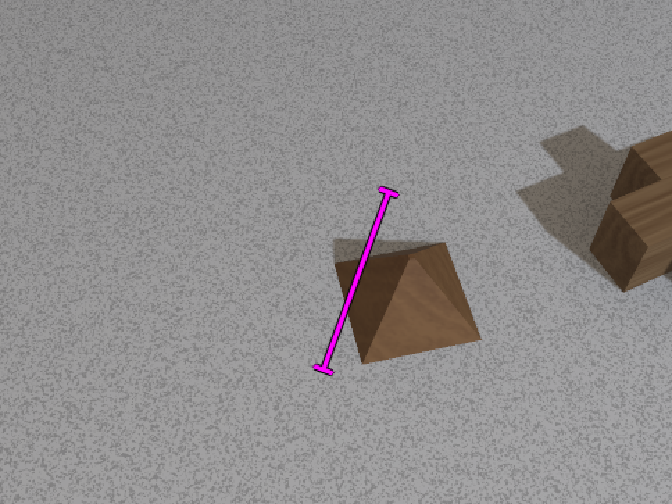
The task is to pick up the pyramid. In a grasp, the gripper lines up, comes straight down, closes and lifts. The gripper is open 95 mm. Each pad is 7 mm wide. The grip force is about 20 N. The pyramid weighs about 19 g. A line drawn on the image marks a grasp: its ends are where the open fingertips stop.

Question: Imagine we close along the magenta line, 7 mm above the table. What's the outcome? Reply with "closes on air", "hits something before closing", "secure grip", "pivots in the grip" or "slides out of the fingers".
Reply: slides out of the fingers
